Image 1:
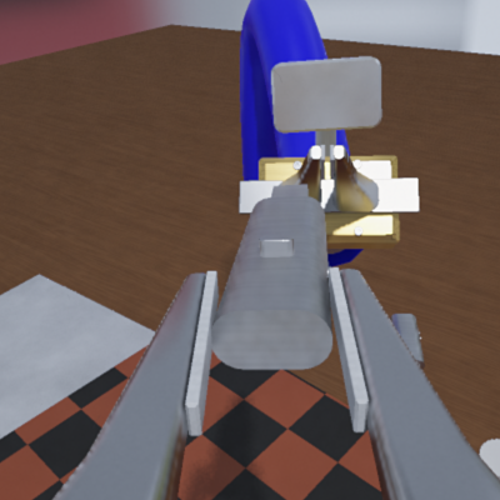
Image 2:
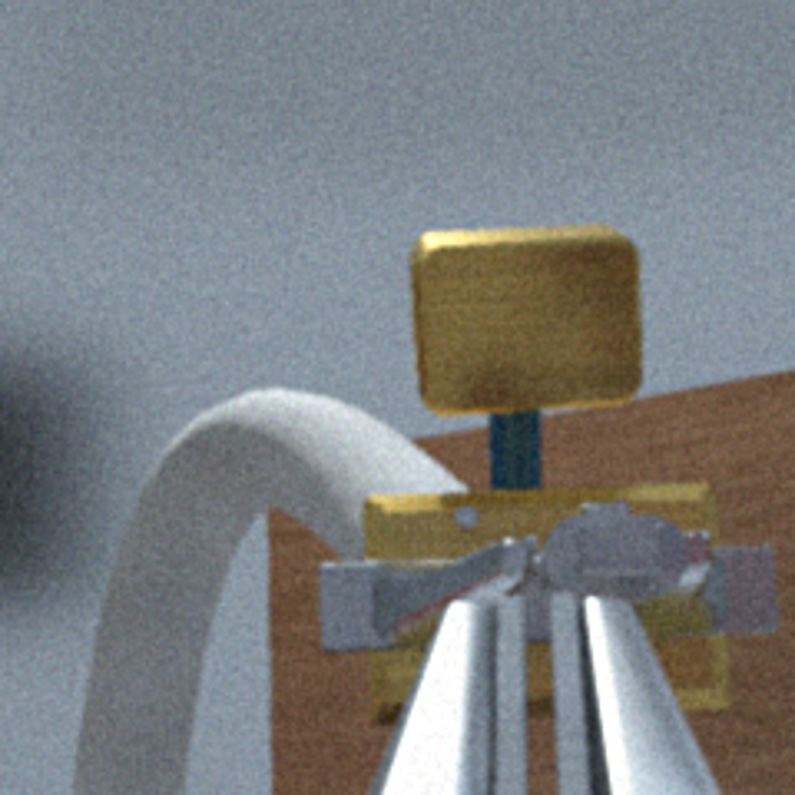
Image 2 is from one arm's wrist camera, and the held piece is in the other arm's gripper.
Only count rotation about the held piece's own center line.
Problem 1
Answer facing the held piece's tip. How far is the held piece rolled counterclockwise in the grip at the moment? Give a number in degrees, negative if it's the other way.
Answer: -2

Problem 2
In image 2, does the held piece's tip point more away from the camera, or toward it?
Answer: Toward

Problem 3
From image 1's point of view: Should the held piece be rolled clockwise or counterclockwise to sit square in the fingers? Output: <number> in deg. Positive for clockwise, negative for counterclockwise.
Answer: 2
